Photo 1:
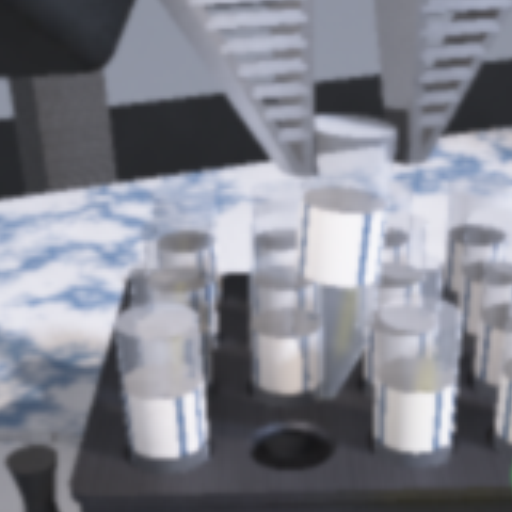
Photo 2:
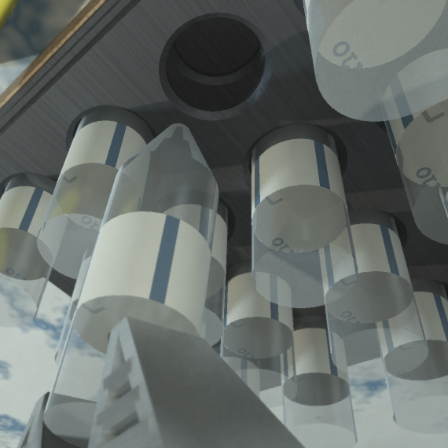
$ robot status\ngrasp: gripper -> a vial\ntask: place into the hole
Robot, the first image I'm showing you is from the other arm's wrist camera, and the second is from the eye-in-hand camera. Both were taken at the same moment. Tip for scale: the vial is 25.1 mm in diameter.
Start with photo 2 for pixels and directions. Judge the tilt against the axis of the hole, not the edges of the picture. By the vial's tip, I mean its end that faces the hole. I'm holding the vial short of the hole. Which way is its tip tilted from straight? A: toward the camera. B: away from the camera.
A
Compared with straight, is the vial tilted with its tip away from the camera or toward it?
It's tilted with its tip toward the camera.
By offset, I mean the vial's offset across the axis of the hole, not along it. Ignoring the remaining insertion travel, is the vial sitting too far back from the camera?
Yes.
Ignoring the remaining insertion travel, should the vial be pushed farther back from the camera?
No.
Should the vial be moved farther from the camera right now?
No
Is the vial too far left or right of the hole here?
left
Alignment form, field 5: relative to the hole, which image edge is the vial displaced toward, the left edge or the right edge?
Left edge
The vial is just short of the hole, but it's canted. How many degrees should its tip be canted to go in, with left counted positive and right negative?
+2°
